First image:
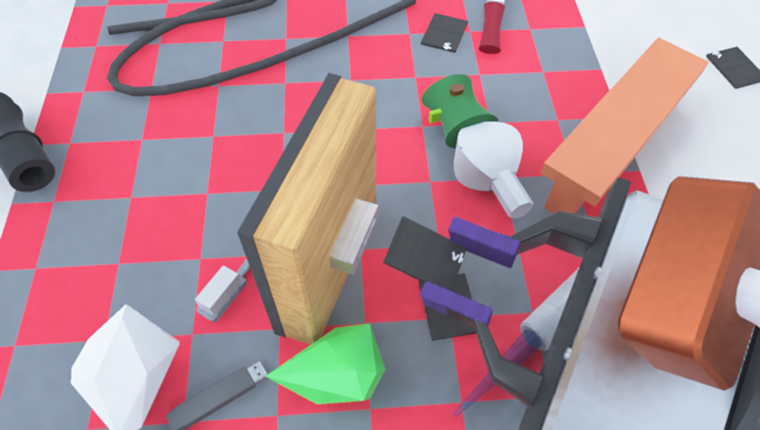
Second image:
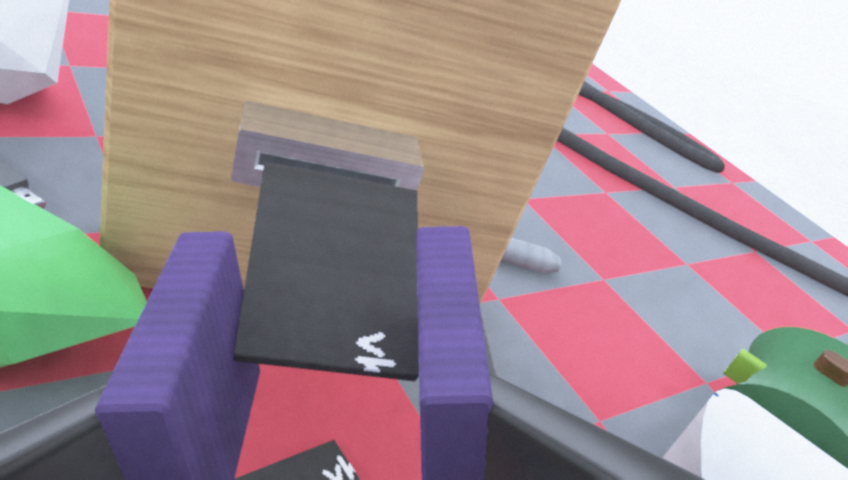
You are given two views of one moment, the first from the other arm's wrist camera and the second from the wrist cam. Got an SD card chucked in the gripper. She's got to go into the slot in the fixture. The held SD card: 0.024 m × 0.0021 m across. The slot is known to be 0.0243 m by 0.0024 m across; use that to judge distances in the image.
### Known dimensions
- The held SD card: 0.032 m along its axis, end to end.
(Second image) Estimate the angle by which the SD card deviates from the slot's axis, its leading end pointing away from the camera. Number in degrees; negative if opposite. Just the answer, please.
-17
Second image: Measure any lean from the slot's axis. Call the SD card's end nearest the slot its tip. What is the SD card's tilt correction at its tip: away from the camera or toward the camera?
The tip needs 17° away from the camera.
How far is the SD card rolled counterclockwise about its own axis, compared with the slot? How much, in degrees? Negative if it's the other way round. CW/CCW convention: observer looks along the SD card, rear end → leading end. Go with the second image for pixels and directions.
+1
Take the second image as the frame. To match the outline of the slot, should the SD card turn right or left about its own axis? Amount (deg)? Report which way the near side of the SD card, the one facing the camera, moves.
Right, 1°
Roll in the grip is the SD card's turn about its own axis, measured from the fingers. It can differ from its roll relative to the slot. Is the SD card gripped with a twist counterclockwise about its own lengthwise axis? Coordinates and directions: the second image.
No
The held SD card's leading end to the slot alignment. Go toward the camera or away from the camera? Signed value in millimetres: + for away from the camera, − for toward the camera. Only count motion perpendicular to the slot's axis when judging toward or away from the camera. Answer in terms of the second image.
+6.5
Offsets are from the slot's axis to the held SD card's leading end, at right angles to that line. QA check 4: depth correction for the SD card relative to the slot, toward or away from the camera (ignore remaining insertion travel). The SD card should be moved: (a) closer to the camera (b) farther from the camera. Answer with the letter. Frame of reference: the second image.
b
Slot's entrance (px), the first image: [366, 239]
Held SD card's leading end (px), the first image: [393, 238]
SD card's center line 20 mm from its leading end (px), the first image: [434, 259]
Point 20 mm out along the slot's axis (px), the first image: [409, 252]
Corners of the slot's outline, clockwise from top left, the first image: [375, 216], [375, 219], [356, 263], [356, 260]
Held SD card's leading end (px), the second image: [341, 179]
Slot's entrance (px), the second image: [329, 174]
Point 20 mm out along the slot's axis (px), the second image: [330, 243]
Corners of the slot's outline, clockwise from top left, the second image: [260, 154], [397, 181], [393, 192], [257, 166]
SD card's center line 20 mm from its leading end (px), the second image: [334, 289]
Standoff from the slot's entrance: 12.3 mm
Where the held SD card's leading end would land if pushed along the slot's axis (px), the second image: [339, 141]
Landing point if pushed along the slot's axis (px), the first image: [366, 230]
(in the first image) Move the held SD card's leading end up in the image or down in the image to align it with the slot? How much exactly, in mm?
Down, 3.7 mm
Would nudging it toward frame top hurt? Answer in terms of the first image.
Yes
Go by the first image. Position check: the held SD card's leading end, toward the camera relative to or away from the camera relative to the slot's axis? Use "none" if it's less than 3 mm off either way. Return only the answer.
Toward
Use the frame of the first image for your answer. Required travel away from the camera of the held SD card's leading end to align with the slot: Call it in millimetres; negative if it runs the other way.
+5.7
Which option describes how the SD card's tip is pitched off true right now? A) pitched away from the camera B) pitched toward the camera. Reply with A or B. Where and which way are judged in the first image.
B
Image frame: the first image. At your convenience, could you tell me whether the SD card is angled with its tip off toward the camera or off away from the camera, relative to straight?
Toward
